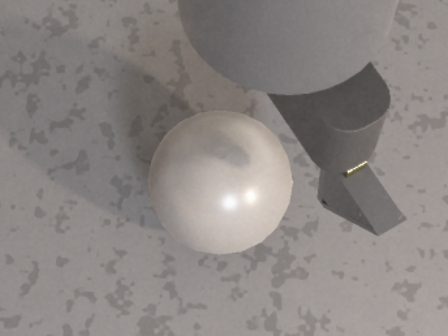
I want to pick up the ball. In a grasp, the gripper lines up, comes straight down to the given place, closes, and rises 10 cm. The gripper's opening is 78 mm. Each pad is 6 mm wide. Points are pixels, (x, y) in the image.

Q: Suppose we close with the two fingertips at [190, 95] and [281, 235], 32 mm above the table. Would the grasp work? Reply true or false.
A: true
